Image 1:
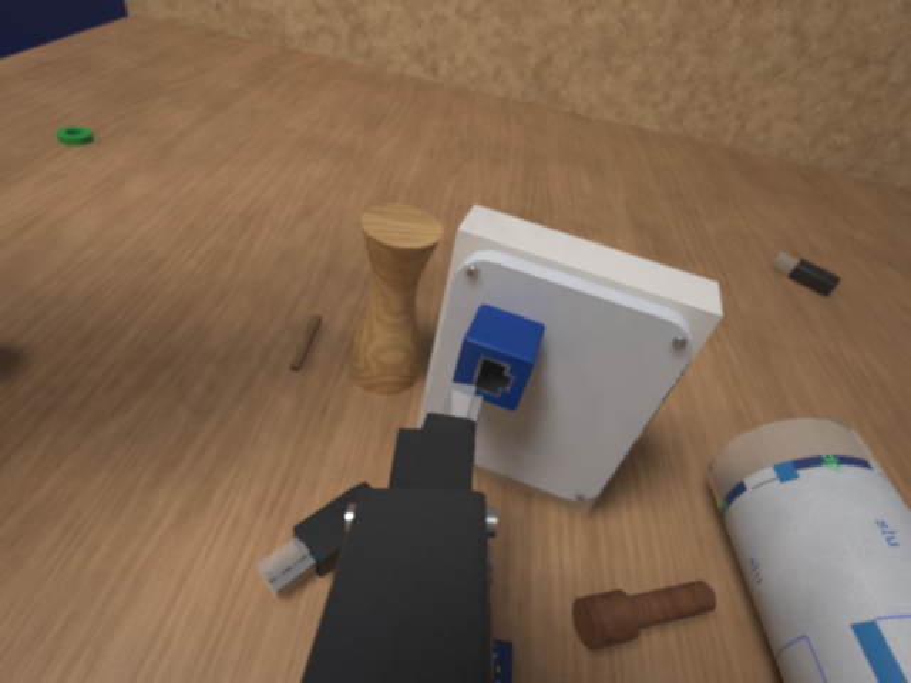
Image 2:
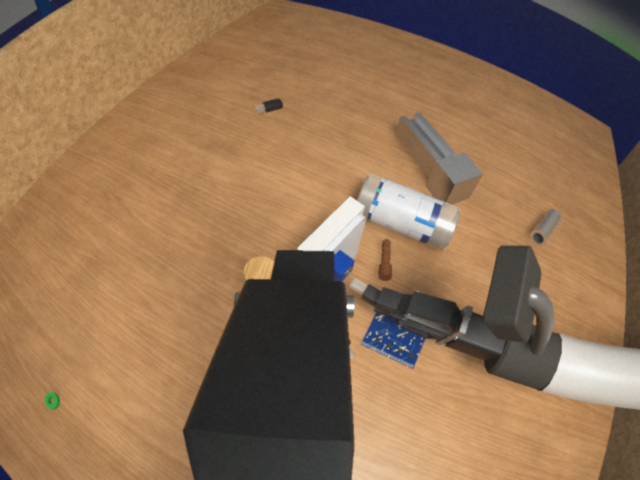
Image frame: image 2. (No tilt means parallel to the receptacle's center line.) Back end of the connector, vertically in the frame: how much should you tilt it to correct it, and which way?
5.3°, down

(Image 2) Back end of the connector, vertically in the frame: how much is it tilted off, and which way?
5.3°, up

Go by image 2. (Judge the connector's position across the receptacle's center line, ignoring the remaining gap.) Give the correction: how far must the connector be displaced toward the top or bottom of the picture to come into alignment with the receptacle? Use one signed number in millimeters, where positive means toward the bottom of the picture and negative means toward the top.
-5 mm

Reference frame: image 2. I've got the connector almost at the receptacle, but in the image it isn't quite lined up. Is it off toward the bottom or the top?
bottom
